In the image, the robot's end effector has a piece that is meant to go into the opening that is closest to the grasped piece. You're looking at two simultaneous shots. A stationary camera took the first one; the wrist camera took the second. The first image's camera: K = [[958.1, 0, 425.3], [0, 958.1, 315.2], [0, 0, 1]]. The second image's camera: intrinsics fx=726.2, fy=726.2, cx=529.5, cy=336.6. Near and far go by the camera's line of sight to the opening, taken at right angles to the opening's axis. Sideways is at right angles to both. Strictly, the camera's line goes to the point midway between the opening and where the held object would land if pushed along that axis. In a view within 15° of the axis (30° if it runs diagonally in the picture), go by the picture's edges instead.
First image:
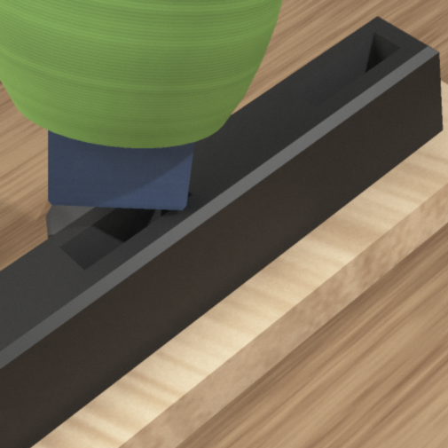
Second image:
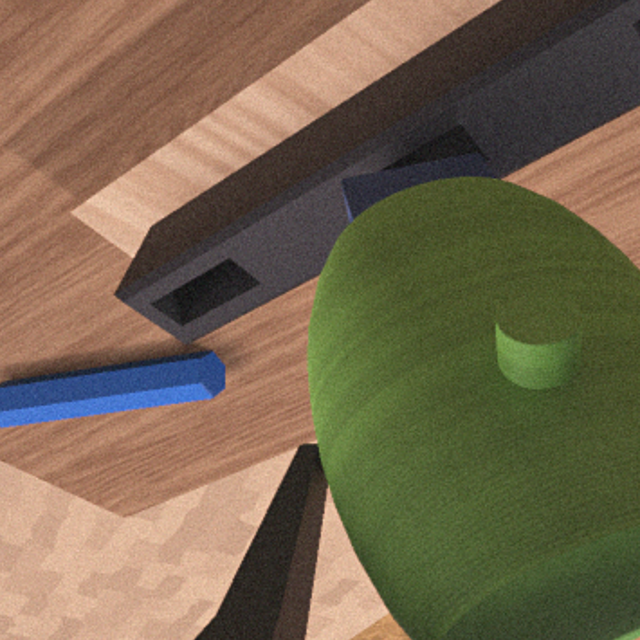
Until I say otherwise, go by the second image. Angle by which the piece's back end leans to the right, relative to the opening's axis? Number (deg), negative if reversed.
+18
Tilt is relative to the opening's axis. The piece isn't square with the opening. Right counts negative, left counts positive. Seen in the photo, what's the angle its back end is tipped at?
-18°
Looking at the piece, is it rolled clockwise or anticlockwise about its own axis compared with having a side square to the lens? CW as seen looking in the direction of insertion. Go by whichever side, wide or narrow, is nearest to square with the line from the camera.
Clockwise
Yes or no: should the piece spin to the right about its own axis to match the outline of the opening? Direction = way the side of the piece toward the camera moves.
No
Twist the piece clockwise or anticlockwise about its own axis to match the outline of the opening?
Anticlockwise
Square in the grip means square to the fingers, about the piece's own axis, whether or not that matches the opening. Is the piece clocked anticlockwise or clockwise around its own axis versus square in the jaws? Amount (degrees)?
1° anticlockwise
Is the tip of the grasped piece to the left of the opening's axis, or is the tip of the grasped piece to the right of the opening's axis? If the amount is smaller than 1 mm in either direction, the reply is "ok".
ok
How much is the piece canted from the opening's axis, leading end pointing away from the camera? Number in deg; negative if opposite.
+10
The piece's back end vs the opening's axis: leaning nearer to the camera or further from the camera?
Nearer
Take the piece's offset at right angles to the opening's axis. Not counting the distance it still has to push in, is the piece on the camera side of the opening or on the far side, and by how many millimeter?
On the camera side, 2 mm.
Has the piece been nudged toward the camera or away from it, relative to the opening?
Toward it
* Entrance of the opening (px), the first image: [127, 220]
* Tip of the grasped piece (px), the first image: [117, 195]
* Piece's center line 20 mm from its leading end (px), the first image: [122, 117]
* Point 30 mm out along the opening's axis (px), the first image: [79, 116]
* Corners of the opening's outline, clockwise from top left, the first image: [59, 247], [166, 173], [192, 194], [84, 270]
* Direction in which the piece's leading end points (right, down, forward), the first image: [-0.27, 0.68, 0.68]
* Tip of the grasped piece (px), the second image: [413, 183]
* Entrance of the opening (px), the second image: [418, 173]
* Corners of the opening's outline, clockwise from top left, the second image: [350, 187], [460, 123], [488, 159], [380, 218]
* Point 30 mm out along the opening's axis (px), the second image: [400, 273]
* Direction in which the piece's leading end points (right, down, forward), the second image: [-0.34, -0.64, 0.68]
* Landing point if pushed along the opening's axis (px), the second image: [416, 165]
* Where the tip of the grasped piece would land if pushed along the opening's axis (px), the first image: [126, 213]
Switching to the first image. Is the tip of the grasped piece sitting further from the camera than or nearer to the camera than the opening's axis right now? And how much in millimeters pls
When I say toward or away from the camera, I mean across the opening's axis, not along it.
2 mm further
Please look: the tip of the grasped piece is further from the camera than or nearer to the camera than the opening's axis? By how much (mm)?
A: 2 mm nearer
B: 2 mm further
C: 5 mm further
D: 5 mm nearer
B
